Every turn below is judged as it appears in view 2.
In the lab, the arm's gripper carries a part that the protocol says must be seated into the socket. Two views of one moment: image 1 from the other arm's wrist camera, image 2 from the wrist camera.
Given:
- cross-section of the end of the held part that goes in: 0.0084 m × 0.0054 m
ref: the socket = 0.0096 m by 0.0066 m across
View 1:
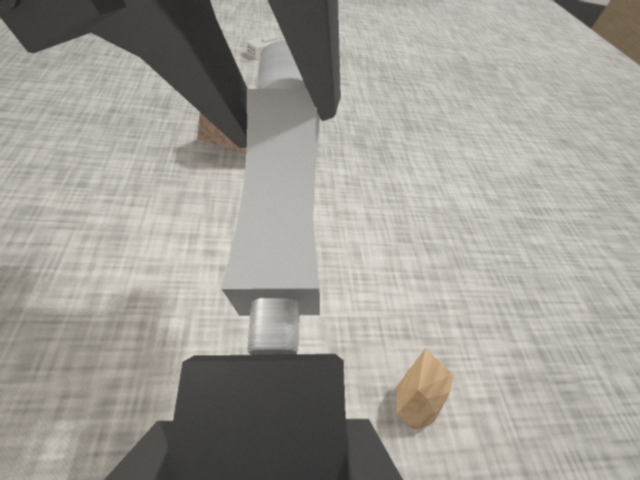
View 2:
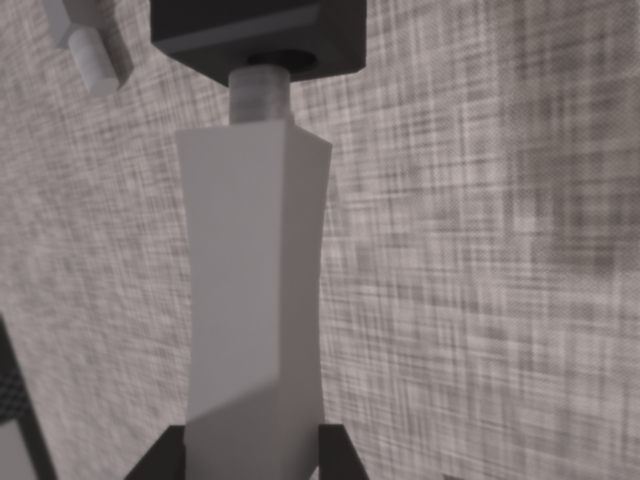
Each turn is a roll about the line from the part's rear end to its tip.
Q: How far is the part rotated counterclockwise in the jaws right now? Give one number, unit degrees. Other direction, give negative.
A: 23
